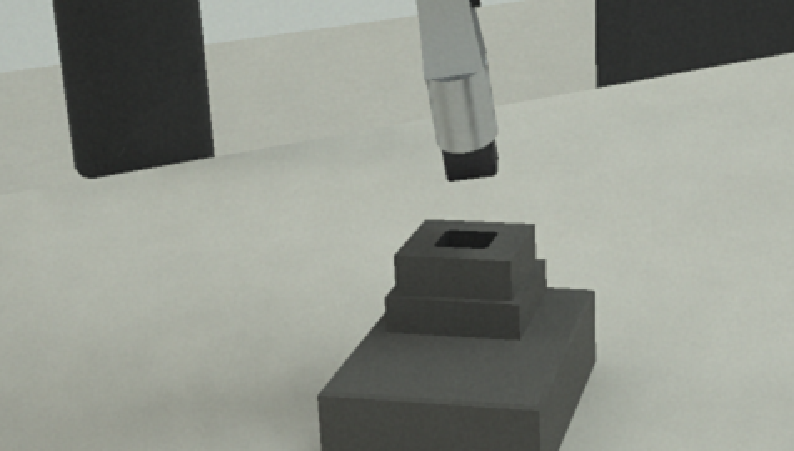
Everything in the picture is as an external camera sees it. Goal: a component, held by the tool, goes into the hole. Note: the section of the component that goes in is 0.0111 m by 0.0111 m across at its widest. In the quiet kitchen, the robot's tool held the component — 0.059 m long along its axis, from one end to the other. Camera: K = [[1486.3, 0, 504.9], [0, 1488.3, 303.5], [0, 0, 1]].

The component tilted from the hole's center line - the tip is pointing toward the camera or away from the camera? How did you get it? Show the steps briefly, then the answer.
If it were straight, the component would be seen about 74° from end-on
It's seen about 71° from end-on
Its top leans 74 - 71 = 3° toward the camera, so its tip points away from the camera
Final answer: away
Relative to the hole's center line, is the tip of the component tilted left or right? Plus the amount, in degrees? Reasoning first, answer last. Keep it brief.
Tip at [473, 170]
30 mm back along its center line: [451, 37]
If it were straight, that would be at [468, 33]
The difference has a component of 17.1 px left
At about 4.75 px/mm, that's 17.1 / 4.75 = 3.6 mm
Its top leans asin(3.6 / 30) = 7° that way, so its tip points right
Final answer: right, 7 degrees
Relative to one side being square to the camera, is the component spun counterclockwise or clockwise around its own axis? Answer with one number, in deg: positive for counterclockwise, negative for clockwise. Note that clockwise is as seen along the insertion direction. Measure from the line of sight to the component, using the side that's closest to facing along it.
-5
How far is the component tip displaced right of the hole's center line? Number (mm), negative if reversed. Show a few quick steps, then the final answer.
Tip at [473, 170], hole at [466, 239]
Gap along the axis ≈ 16.7 mm
Pushed straight in, it lands at [475, 243]
Its miss has a component of 9.2 px right
Scale that way ≈ 4.48 px/mm
Offset = 9.2 / 4.48 = 2.1 mm
Final answer: +2.1
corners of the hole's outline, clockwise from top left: [446, 229], [499, 231], [487, 249], [432, 246]
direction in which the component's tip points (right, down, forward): [0.14, 0.90, 0.42]
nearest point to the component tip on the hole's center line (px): [463, 167]
